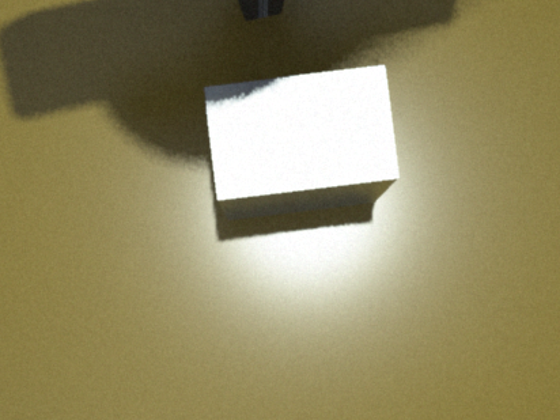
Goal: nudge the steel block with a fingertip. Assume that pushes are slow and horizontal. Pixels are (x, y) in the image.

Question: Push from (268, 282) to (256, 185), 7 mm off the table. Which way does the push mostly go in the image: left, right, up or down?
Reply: up

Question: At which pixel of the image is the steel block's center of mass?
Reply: (298, 150)

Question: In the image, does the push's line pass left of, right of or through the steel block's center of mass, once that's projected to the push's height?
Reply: Left of it

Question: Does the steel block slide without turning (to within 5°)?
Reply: No.
